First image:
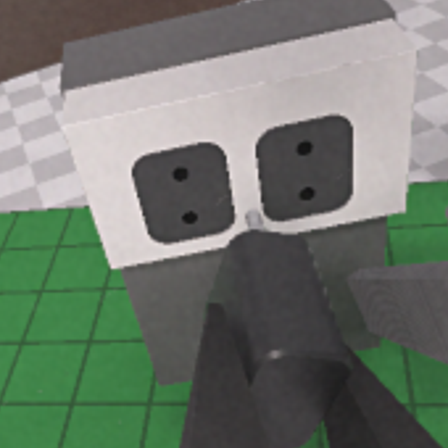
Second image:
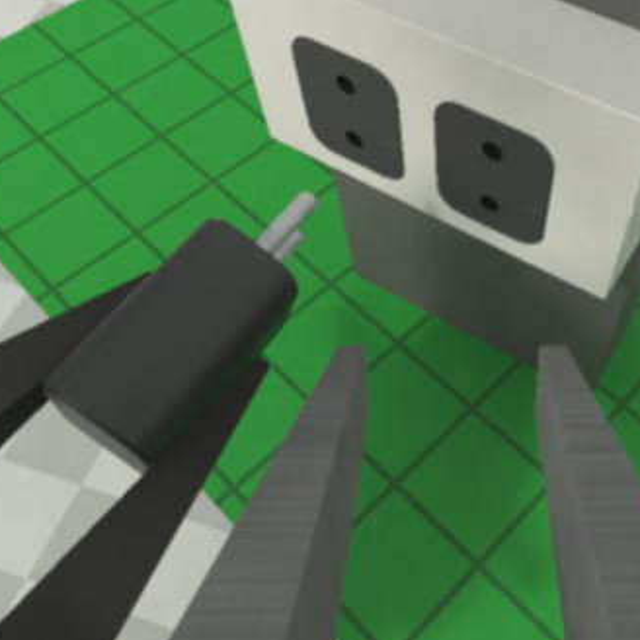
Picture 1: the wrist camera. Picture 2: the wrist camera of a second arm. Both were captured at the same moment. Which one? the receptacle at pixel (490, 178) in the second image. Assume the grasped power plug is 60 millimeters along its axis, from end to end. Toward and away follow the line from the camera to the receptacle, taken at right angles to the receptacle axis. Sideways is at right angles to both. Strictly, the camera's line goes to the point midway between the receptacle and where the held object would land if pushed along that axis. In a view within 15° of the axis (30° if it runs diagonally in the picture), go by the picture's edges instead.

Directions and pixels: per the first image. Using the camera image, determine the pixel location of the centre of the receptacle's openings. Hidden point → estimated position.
(305, 172)
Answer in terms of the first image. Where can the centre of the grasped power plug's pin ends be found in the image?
(243, 239)
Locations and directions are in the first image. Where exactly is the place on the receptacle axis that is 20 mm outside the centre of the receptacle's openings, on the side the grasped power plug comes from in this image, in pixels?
(320, 207)
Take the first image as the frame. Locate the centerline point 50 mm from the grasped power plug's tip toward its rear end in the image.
(276, 372)
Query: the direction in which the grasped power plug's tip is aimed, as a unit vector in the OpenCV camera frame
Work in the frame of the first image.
[-0.07, -0.68, 0.73]
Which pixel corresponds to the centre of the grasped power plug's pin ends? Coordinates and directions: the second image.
(303, 216)
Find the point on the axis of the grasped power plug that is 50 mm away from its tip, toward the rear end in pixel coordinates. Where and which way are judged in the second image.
(141, 394)
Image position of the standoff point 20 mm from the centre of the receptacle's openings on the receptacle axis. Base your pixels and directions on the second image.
(447, 235)
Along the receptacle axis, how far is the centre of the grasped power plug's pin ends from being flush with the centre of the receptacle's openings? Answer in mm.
36.9 mm
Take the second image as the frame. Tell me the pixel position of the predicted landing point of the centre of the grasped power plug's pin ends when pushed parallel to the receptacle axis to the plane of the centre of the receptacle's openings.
(397, 114)
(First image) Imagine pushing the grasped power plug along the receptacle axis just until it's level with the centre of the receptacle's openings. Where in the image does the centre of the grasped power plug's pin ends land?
(225, 169)
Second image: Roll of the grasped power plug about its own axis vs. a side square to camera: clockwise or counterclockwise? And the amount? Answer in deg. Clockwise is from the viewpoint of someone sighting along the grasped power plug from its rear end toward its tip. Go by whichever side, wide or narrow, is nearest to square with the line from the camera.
counterclockwise, 9.2°
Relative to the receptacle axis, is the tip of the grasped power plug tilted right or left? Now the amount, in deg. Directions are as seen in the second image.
0.0°
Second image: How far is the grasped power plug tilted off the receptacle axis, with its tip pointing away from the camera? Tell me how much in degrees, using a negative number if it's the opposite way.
0.0
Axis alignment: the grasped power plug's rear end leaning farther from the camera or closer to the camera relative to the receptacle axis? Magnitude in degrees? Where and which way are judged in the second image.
0.0°
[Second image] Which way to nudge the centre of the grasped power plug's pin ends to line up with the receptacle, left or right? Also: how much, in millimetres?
right, 27.2 mm
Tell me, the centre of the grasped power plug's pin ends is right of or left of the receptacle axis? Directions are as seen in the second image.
left
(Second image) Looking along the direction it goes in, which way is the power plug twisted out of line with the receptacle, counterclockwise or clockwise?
It's twisted 23.0° clockwise out of line.
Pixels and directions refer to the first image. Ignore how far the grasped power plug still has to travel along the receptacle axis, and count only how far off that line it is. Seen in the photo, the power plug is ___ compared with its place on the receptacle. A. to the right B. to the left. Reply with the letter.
B
